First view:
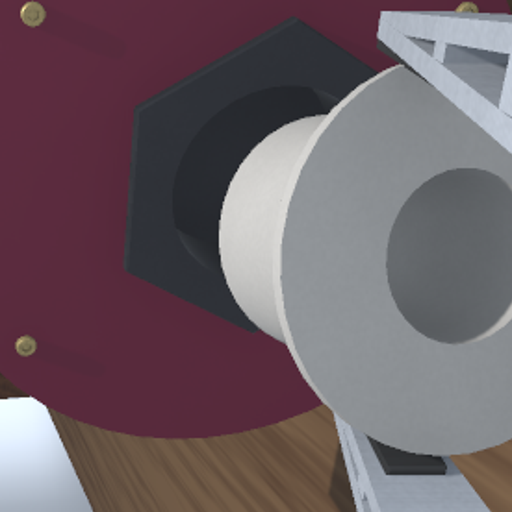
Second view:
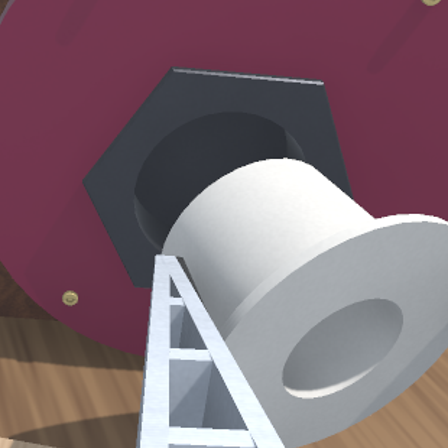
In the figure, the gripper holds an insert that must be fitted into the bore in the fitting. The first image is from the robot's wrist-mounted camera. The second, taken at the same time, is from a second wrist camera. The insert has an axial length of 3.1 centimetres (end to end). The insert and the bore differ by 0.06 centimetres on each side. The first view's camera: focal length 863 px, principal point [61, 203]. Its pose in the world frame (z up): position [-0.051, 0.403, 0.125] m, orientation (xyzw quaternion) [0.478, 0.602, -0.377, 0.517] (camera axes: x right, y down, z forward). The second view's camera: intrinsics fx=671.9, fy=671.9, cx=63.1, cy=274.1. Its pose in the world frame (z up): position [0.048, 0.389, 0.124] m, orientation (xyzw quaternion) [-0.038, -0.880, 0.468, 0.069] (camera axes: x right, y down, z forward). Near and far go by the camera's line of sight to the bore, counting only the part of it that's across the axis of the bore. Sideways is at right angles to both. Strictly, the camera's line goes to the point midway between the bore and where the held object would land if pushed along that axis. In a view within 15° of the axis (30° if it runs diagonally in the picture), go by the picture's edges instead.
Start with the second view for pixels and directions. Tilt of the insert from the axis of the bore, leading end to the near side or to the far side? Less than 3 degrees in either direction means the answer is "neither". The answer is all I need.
near side

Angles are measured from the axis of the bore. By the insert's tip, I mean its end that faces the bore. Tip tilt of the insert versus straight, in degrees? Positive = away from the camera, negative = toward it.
-14°
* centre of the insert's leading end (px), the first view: [327, 233]
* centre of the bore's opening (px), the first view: [274, 188]
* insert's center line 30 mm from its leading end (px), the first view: [456, 255]
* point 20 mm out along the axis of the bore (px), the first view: [323, 233]
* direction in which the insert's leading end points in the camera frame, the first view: [-0.26, -0.06, 0.96]
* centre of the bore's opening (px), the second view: [220, 195]
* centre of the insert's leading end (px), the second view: [247, 243]
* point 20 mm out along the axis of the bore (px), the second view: [238, 239]
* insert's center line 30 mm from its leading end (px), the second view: [337, 345]
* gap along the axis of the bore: 22 mm
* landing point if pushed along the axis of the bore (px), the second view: [225, 193]
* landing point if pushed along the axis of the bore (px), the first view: [272, 183]
